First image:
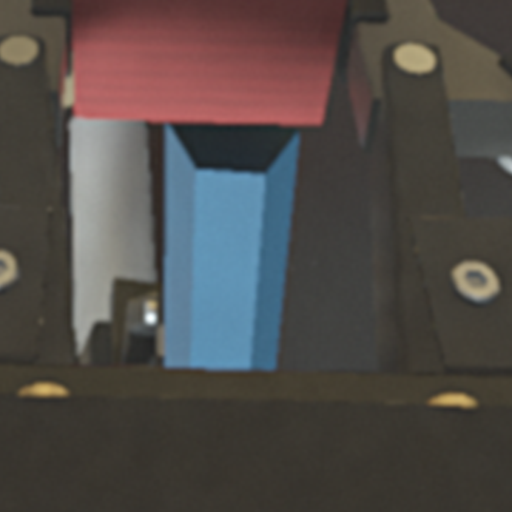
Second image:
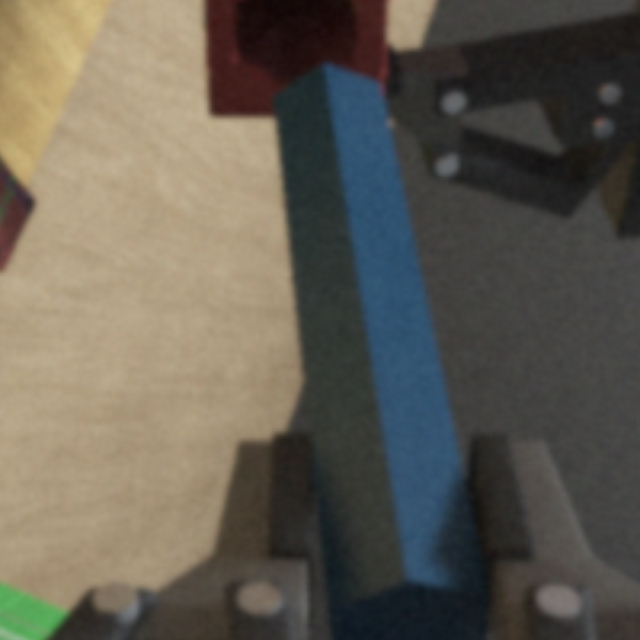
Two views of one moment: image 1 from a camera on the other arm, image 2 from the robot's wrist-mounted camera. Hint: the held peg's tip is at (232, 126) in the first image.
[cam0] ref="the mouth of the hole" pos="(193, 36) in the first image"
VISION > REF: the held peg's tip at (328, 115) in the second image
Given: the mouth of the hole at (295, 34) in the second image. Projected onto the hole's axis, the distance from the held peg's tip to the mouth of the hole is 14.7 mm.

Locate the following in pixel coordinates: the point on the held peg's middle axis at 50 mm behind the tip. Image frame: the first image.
(222, 310)

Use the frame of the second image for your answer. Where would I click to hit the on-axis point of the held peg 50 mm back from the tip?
(361, 325)

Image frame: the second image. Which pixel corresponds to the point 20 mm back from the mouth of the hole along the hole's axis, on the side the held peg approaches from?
(294, 99)

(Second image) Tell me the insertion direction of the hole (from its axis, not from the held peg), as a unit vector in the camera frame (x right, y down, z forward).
[0.02, -0.69, 0.73]

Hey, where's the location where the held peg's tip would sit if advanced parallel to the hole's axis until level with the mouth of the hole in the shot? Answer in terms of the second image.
(327, 68)

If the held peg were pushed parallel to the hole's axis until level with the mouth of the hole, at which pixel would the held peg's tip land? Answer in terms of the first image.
(239, 66)

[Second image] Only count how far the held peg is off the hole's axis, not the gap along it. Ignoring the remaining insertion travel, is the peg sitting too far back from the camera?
Yes.

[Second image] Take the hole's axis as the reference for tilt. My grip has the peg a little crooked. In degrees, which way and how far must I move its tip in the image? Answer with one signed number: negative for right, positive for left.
-5°

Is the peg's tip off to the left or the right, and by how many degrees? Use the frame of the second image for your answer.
The left, 5°

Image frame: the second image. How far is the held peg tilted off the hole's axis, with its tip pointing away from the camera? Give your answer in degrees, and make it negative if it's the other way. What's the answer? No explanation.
-2

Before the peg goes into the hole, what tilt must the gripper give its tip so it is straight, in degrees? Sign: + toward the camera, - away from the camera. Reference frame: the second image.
-2°
